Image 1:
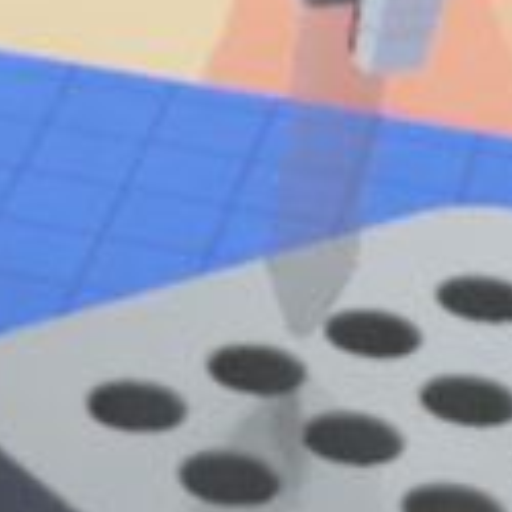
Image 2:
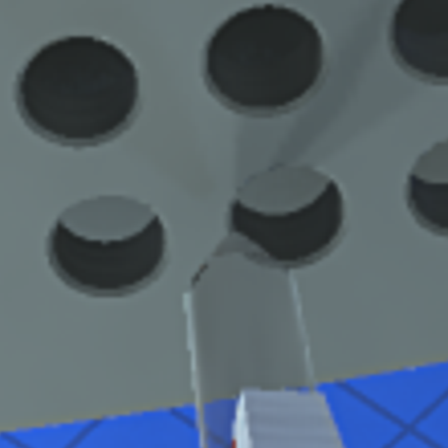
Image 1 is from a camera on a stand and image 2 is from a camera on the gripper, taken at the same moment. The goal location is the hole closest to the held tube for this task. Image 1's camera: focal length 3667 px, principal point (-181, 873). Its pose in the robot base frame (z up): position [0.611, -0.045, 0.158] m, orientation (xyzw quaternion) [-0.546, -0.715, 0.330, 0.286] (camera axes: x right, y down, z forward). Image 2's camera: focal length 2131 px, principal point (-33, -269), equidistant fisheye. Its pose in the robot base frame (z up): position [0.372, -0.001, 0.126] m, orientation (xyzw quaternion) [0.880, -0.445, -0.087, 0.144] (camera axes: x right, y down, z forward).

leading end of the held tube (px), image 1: (299, 332)
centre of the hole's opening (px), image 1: (256, 368)
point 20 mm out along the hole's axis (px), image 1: (284, 173)
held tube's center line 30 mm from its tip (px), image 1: (345, 32)
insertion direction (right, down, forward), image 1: [-0.05, 0.78, 0.62]
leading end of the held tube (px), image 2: (233, 244)
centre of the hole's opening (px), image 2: (289, 217)
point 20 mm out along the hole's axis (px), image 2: (319, 372)
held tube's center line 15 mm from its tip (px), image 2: (250, 360)
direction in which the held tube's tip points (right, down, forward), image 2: [0.03, -0.33, 0.94]
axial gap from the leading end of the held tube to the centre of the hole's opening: 2.7 mm
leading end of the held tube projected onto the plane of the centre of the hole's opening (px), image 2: (230, 225)
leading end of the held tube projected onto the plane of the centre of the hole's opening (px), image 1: (295, 357)
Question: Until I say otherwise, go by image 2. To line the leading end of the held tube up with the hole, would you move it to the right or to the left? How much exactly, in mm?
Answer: right, 4.5 mm
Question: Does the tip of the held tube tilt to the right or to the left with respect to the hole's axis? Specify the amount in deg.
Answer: 0 degrees
